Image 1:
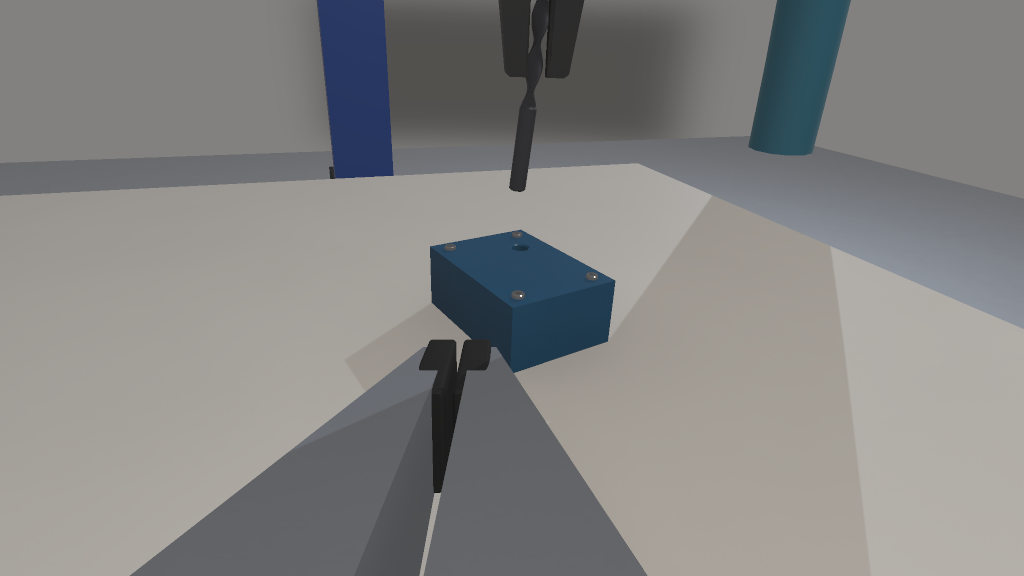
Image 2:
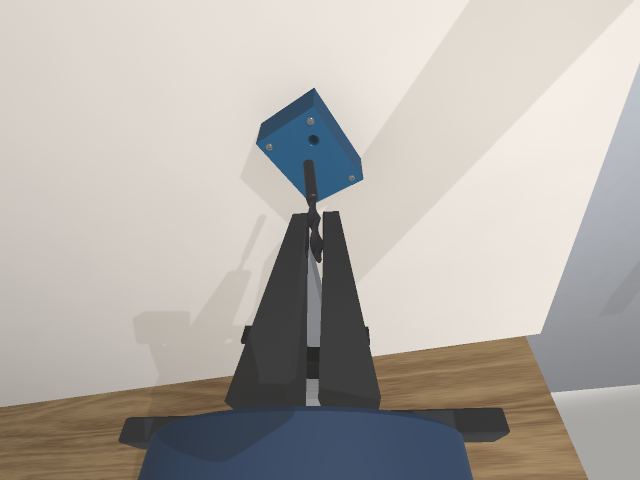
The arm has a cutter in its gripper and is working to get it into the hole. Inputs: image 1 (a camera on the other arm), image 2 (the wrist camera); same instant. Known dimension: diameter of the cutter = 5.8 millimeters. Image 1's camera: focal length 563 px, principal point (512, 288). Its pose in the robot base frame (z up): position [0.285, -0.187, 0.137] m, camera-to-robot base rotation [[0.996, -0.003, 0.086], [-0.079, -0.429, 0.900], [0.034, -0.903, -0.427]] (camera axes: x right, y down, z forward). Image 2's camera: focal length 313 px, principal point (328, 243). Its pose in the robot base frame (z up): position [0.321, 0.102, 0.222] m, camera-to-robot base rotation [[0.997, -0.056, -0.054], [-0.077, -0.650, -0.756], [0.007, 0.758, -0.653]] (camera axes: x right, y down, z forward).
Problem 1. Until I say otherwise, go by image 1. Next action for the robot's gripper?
Swing the cutter's tail end 5 deg to the left, pivoting on its leading end. Shift the cutter 1.9 mm to the right. Then push it straight in.
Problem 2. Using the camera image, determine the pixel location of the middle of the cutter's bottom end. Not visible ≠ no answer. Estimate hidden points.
(517, 189)
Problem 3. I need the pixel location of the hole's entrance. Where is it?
(519, 247)
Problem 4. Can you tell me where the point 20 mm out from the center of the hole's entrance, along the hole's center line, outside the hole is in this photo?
(522, 194)
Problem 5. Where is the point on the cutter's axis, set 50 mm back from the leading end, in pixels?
(538, 36)
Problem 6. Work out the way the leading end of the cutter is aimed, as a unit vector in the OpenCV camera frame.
[-0.13, 0.90, 0.42]
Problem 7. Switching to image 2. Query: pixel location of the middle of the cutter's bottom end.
(308, 163)
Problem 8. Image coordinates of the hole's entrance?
(313, 140)
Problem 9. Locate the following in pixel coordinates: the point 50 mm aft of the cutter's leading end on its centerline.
(315, 233)
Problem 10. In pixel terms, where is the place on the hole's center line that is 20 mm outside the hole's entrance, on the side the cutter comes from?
(312, 161)
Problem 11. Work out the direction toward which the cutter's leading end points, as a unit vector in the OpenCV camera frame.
[-0.10, -0.75, 0.65]
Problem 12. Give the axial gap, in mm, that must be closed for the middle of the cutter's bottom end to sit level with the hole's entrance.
21.7 mm
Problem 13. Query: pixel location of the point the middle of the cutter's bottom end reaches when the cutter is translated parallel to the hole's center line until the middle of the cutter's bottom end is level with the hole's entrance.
(309, 140)
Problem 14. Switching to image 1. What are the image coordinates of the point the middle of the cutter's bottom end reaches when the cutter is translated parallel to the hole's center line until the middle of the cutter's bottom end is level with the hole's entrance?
(514, 247)
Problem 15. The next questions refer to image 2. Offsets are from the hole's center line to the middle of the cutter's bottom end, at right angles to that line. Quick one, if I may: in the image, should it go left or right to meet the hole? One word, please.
right
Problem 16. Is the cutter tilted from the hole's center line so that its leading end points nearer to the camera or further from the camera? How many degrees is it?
further, 1 deg
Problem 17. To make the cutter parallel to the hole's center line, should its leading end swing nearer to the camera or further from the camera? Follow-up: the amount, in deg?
nearer, 1 deg
